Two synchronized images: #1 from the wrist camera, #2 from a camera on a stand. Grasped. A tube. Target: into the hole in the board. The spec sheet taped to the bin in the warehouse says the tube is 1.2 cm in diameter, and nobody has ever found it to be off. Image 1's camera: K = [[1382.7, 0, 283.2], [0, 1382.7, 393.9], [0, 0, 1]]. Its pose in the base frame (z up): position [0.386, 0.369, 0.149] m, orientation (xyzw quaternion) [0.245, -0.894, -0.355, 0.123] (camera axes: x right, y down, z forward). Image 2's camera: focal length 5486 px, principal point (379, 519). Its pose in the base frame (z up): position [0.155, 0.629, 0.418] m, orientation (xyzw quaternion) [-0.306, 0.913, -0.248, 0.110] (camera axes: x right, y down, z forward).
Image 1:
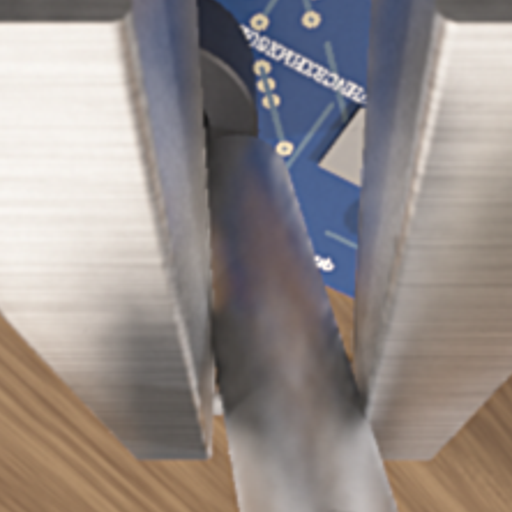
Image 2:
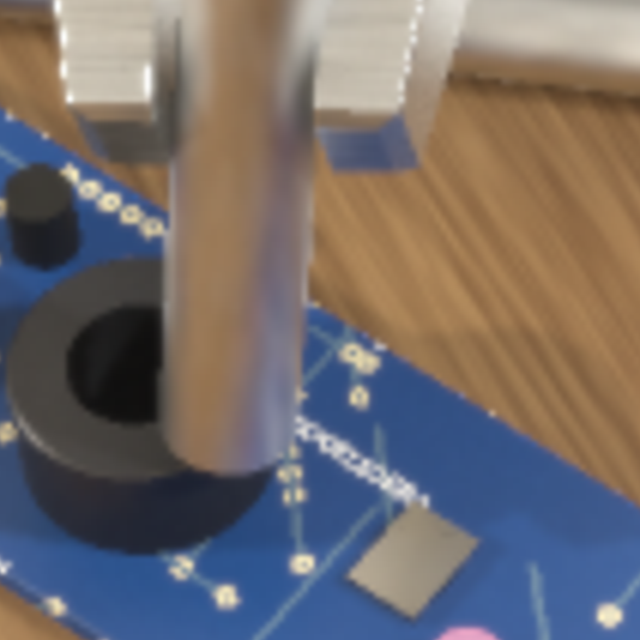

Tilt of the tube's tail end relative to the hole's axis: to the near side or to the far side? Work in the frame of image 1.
near side

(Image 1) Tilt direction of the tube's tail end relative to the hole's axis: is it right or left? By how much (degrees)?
right, 5 degrees

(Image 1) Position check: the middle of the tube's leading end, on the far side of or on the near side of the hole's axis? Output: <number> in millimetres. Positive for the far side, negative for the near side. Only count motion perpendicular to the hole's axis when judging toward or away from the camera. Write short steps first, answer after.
Image 1: tip at (236, 183), hole at (154, 133)
Image 2: tip at (228, 422), hole at (136, 364)
Let g be the gap along the axis, d the offset away from image 1's camera, and s the offset to the right in image 1
s ≈ 9.2 mm
In image 1 it looks 5.1 mm out along the axis: 0.55 g + 0.83 d - 0.04 s = 5.1
In image 2 it looks -6.2 mm out along the axis: 0.55 g - 0.8 d - 0.25 s = -6.2
Solving: g = 1.3 mm, d = 5.7 mm
So: 5.7
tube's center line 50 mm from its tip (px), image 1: (298, 434)
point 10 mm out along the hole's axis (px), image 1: (153, 185)
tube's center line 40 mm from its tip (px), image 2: (247, 93)
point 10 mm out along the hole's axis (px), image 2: (126, 301)
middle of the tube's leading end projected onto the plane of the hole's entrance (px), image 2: (229, 430)
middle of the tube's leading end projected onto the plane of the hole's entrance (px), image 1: (236, 176)
